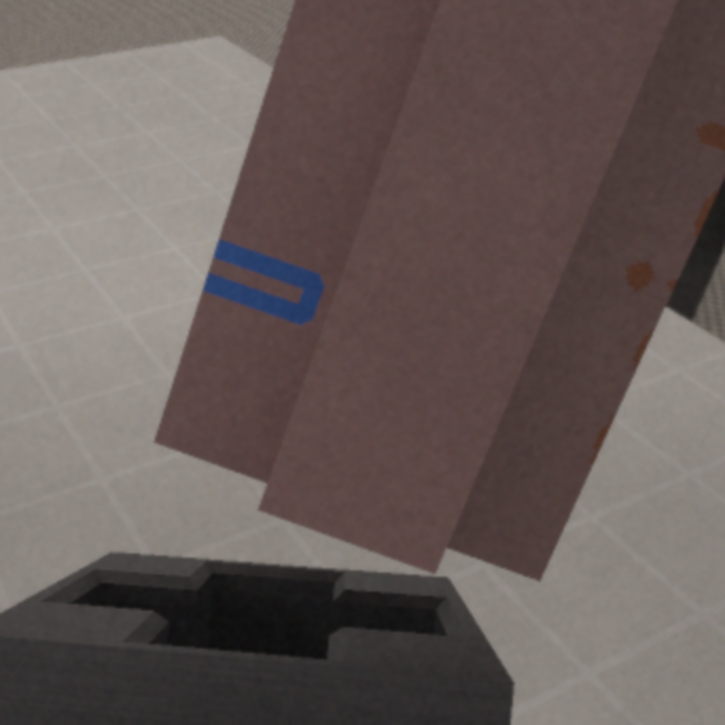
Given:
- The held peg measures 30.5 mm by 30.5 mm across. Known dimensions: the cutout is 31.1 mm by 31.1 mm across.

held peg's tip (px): (344, 495)
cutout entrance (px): (257, 599)
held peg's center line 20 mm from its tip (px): (437, 252)
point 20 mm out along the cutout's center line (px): (271, 361)
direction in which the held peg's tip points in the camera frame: [-0.32, 0.92, 0.24]
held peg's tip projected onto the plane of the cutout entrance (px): (336, 608)
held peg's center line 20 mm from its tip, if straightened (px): (361, 243)

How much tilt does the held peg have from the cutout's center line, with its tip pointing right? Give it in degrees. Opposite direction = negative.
-16

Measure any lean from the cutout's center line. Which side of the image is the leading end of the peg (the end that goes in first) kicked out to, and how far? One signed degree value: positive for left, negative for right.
16°

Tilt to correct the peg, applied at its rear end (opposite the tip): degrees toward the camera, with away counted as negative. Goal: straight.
-7°

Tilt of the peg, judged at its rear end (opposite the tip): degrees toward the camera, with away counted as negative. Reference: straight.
7°

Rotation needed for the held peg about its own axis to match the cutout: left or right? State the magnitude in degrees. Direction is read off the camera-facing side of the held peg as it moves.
left, 2 degrees

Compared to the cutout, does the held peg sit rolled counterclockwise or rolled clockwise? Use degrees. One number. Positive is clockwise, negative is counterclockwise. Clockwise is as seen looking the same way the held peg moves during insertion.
-2

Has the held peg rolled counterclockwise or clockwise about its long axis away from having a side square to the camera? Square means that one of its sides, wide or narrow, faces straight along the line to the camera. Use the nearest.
counterclockwise

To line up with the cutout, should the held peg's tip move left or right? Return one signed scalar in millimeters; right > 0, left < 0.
-7

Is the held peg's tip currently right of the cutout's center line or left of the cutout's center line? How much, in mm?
right, 7 mm
